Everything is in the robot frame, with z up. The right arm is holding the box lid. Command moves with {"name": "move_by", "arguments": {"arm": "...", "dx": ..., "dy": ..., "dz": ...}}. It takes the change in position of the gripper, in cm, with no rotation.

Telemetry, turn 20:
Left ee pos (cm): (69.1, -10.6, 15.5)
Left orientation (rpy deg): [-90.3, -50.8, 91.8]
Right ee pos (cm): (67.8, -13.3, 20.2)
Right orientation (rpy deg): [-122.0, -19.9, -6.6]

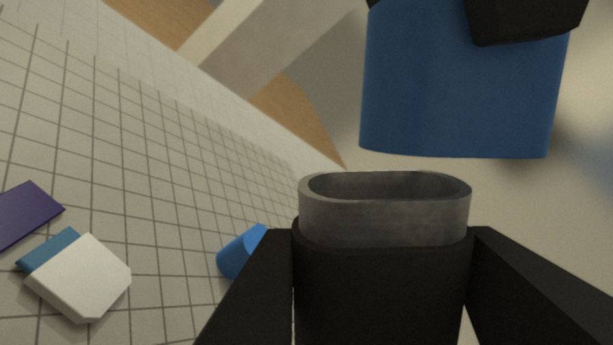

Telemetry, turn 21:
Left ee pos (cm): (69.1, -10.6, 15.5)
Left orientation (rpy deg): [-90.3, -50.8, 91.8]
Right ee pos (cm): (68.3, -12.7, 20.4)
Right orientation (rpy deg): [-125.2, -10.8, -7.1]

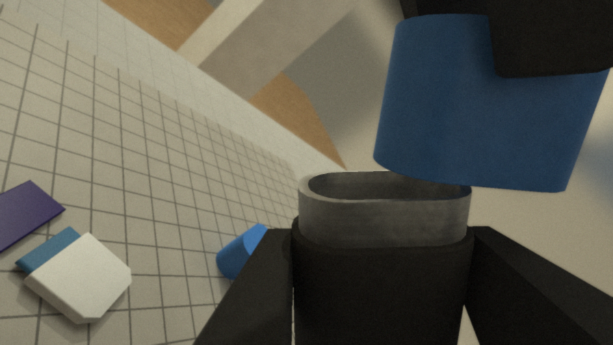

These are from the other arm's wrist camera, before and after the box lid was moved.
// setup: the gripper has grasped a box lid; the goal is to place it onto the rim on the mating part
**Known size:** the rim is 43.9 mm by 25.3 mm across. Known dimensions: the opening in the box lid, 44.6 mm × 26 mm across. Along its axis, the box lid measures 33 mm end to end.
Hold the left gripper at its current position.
{"name": "move_by", "arguments": {"arm": "left", "dx": 0.0, "dy": 0.0, "dz": 0.0}}
